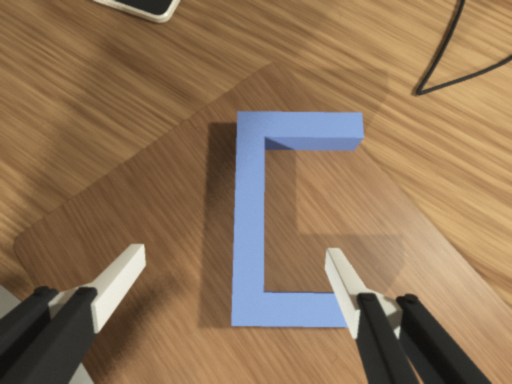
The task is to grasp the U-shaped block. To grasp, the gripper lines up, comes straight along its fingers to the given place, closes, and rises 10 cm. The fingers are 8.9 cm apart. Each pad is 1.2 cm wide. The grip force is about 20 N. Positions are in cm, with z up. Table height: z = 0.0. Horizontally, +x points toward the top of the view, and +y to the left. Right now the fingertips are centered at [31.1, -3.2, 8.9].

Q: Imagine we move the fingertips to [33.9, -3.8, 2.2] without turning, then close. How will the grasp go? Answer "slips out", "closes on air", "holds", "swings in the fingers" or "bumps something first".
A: holds

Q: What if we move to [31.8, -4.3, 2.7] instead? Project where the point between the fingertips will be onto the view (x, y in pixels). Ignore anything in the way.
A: [256, 252]

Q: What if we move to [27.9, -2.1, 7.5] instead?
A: [213, 322]

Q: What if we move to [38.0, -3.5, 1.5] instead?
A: [246, 170]

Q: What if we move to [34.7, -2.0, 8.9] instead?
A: [213, 186]

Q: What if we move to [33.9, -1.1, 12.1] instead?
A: [180, 182]

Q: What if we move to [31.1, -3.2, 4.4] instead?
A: [239, 261]

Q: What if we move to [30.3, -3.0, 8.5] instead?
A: [230, 274]
